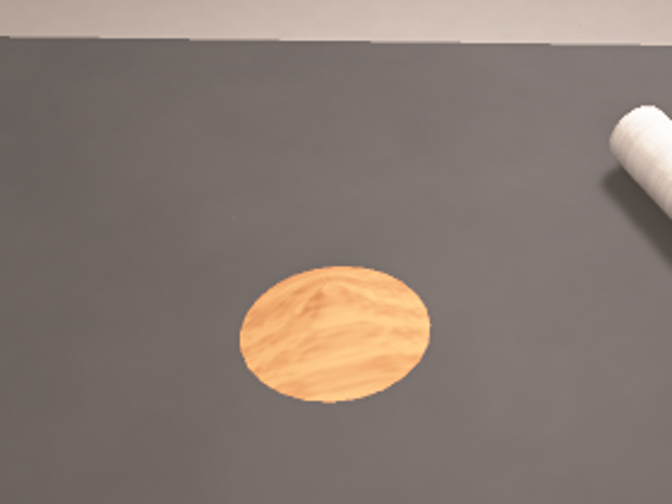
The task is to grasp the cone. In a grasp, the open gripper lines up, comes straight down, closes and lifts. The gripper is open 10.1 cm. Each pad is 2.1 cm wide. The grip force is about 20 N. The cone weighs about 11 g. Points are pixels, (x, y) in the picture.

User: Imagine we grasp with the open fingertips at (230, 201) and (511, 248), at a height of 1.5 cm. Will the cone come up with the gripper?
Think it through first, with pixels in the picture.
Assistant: Way in: clear.
Between the pads: nothing. They close 1.2 cm short of it.
Answer: No
